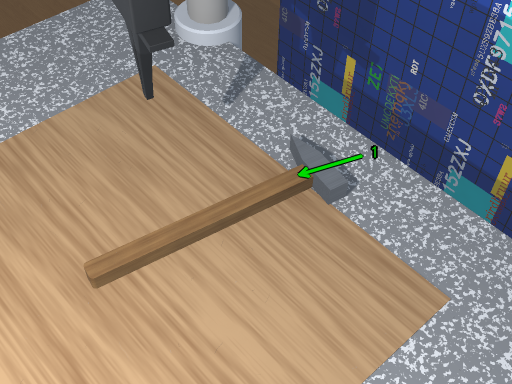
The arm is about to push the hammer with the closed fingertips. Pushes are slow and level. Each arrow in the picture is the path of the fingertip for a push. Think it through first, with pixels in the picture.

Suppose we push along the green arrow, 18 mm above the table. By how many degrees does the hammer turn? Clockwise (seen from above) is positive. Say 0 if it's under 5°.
Center of mass: (301, 179)
Path: (361, 156) to (299, 174)
Looking along the push, its line passes 1 mm right of the center of mass.
That leaves almost no lever to turn it.
Answer: 0
